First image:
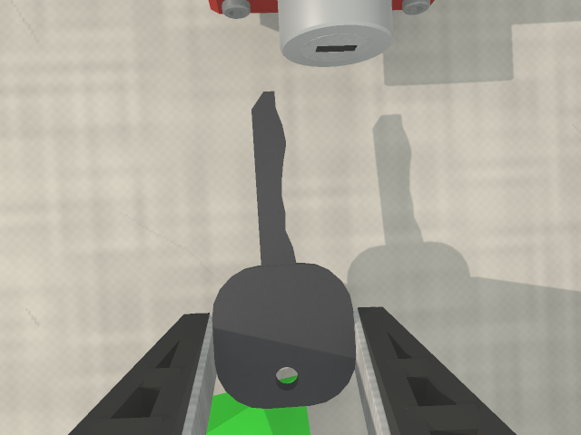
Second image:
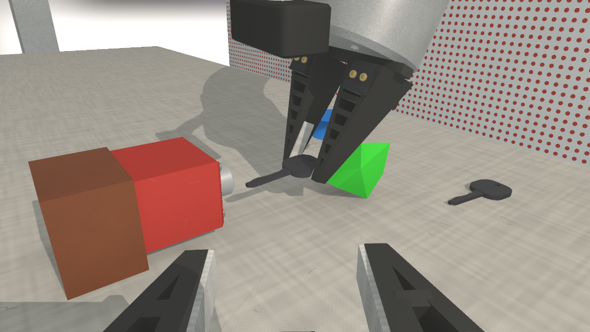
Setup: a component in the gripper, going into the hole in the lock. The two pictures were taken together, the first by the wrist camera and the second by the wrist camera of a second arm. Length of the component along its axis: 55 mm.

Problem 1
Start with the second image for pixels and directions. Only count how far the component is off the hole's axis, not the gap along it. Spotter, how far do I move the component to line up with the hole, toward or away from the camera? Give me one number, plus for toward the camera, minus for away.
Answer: -9.7 mm
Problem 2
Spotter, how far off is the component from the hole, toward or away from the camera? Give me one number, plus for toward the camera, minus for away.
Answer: +9.7 mm
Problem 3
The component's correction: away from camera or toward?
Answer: Away from the camera.
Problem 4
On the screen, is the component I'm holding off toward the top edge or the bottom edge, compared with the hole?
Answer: bottom
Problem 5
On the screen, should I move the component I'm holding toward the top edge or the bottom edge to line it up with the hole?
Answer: top
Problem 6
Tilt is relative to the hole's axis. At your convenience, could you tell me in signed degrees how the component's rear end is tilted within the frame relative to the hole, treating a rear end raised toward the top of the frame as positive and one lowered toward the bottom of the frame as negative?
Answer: +2°
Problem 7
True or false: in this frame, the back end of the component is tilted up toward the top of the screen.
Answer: True
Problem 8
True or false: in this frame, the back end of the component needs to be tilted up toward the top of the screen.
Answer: False
